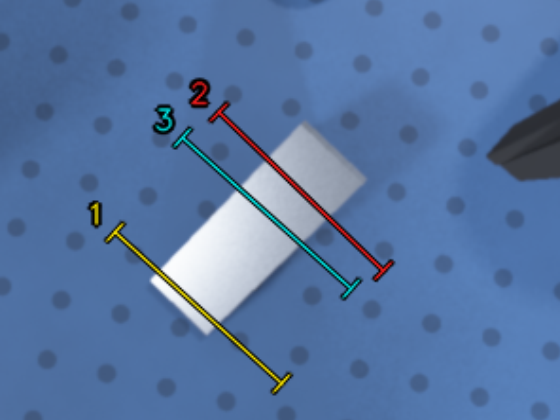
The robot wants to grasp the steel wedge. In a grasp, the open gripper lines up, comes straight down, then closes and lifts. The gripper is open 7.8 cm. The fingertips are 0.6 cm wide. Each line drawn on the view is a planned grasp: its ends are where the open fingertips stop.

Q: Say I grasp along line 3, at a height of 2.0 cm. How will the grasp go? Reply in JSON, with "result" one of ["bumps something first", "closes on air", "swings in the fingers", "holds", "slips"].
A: {"result": "holds"}
